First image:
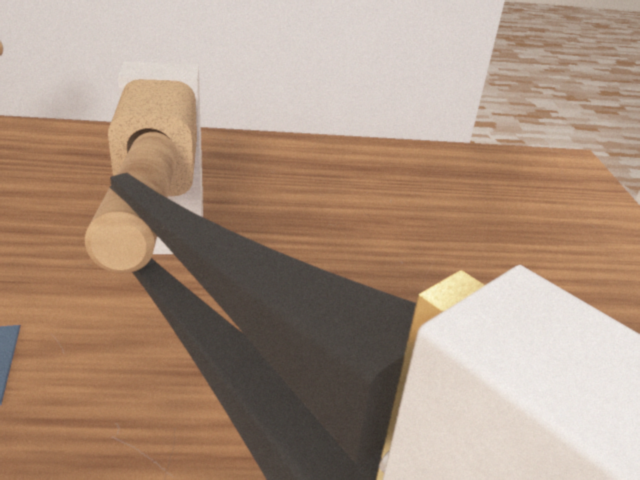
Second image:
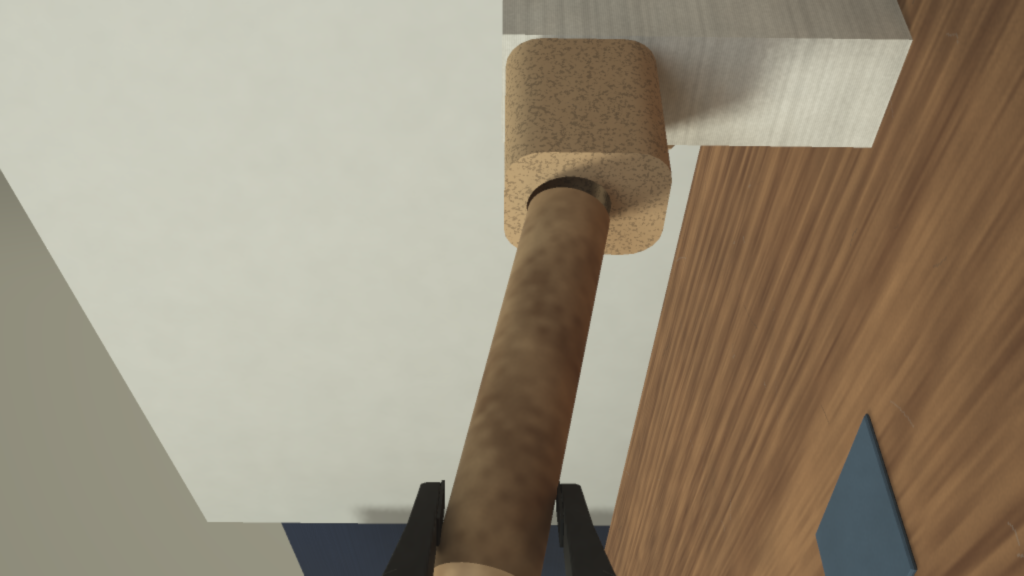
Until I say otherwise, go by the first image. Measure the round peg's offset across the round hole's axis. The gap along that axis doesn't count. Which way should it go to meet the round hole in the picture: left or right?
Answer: Left
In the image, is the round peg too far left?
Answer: No
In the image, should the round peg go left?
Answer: Yes
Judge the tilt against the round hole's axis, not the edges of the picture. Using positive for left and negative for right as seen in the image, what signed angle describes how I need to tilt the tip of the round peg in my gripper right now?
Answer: 2.7°
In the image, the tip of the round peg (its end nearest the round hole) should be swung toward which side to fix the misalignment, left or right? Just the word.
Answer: left
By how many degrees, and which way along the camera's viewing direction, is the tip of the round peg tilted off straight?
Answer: 11.0° away from the camera
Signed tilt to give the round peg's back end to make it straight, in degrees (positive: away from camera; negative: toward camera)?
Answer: +11.0°
